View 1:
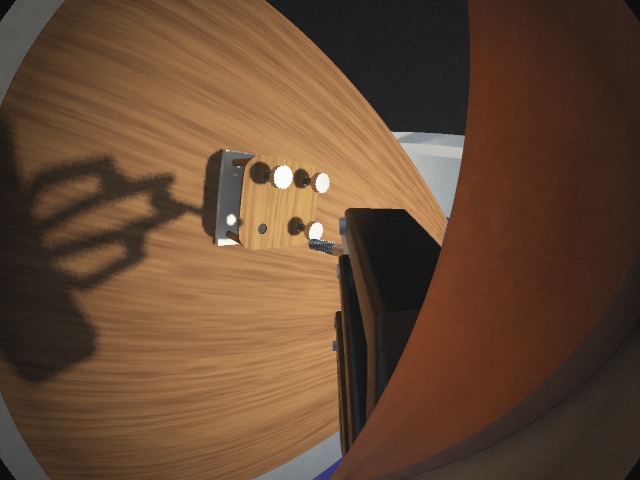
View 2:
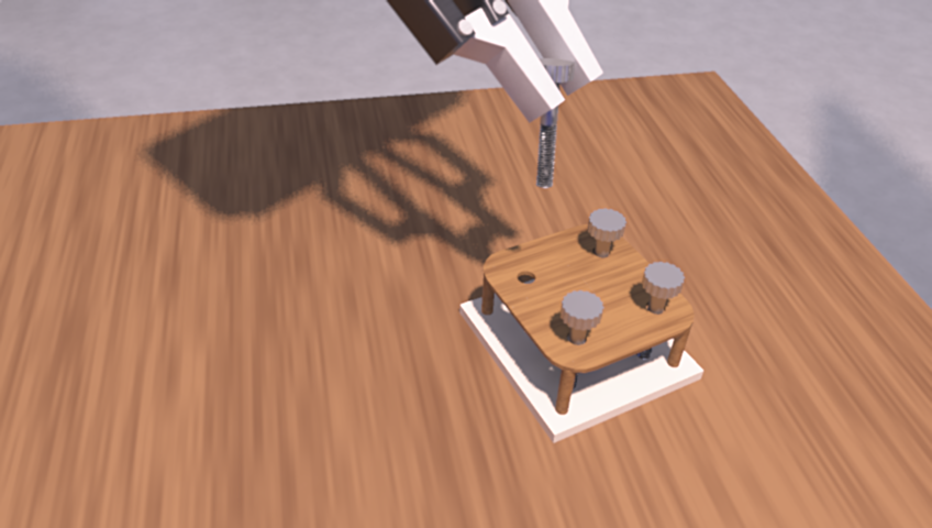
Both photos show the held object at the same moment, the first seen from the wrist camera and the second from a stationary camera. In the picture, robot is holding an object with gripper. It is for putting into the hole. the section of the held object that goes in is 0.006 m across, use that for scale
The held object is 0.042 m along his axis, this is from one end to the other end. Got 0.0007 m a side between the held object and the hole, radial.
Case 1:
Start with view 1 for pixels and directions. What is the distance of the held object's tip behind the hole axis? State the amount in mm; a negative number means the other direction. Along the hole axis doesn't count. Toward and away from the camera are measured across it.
2

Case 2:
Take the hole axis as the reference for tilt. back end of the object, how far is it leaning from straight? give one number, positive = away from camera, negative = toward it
-17°

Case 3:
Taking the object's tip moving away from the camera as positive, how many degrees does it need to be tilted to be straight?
-17°

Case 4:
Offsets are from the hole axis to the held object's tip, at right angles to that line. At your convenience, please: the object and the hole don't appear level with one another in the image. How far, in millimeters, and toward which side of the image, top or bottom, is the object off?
Toward the top, 2 mm

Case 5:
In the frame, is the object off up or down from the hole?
up
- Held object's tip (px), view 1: (312, 243)
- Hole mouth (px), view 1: (262, 228)
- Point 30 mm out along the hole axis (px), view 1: (290, 239)
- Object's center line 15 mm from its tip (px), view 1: (328, 247)
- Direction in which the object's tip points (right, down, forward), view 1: [-0.53, -0.12, 0.84]
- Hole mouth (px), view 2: (526, 277)
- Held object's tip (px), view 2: (544, 185)
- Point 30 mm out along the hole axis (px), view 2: (533, 216)
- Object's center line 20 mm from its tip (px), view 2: (548, 129)
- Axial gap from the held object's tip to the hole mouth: 45 mm
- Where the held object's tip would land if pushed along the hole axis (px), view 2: (532, 281)
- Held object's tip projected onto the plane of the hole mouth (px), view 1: (266, 226)

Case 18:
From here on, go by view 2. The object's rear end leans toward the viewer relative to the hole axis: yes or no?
No

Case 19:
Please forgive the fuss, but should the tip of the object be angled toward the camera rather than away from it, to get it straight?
No
